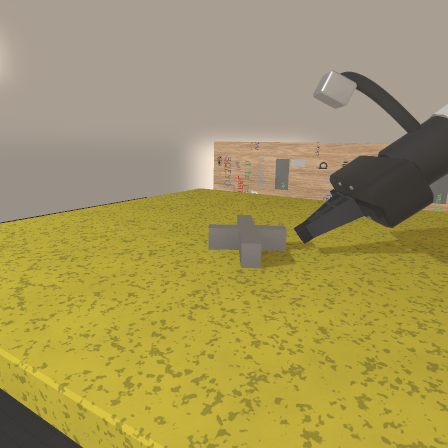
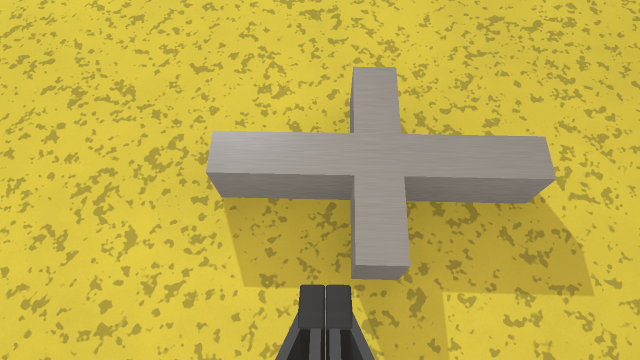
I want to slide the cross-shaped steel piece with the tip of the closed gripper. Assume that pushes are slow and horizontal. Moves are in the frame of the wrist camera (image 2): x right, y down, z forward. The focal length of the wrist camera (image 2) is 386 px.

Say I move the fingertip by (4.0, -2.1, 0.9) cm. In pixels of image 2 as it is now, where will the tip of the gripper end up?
(431, 238)

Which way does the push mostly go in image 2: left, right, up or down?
right

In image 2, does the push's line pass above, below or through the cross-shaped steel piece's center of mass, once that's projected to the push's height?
Below it

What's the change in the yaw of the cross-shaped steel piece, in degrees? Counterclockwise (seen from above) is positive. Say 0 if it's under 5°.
21

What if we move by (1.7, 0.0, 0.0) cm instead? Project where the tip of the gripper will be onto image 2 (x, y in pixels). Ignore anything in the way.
(372, 301)

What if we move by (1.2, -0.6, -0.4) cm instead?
(359, 288)

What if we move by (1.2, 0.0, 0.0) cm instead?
(360, 301)
